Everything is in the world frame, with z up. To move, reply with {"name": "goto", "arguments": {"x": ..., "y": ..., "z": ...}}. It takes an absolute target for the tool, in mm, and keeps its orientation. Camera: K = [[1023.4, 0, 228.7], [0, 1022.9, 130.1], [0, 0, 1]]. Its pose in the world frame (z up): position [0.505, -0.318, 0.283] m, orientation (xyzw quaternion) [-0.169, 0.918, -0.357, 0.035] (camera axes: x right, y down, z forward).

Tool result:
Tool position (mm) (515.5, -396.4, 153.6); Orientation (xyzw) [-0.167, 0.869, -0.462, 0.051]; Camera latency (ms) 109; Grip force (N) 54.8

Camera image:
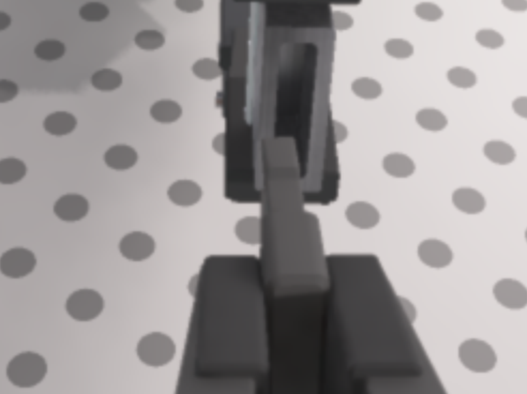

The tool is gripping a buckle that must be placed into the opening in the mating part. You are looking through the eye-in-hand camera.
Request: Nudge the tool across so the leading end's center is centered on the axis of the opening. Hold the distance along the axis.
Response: {"name": "goto", "arguments": {"x": 512.4, "y": -398.6, "z": 157.7}}
